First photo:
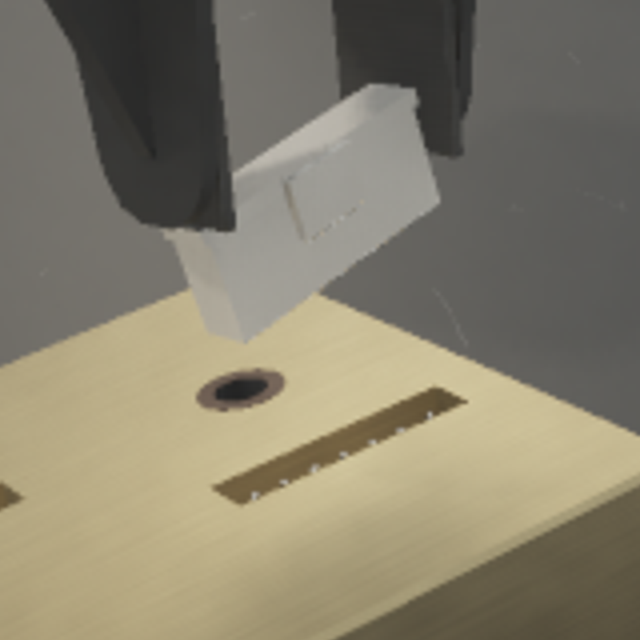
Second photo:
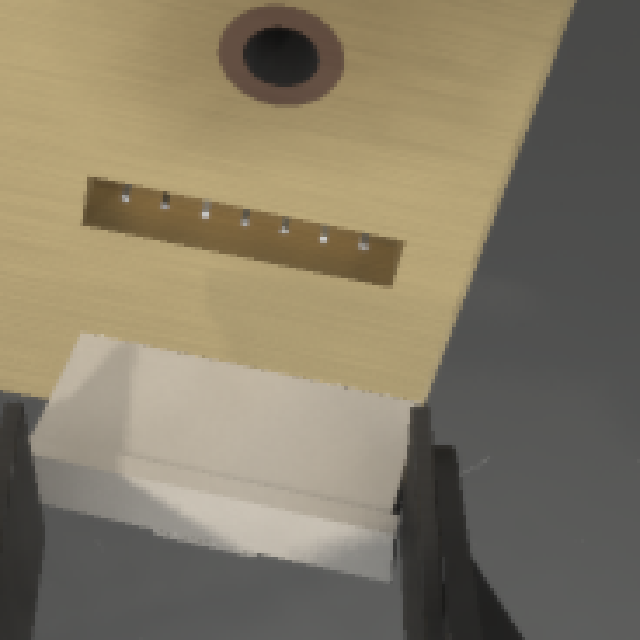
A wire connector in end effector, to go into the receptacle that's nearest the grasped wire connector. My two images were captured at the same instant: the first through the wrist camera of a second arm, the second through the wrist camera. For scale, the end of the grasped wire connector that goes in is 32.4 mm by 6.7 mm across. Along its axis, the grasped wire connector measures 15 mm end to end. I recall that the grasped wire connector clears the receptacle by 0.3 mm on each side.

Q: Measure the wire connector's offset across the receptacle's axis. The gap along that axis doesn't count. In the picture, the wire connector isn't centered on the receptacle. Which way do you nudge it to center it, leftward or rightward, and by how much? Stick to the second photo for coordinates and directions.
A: Leftward, 3.4 mm
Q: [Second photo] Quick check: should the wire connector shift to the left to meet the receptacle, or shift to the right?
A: It should shift to the left.
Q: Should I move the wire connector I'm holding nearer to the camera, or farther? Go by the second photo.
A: I should move it farther.
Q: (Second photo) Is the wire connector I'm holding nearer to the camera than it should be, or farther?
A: It's nearer than it should be.
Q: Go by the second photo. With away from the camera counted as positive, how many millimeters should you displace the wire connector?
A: 1.4 mm
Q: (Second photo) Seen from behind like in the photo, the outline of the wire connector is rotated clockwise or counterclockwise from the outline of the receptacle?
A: counterclockwise
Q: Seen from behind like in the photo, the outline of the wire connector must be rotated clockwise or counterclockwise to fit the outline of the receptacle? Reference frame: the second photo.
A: clockwise
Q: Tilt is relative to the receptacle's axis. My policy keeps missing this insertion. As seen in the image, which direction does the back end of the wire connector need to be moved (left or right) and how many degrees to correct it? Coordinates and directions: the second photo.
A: Right, 8.5 degrees
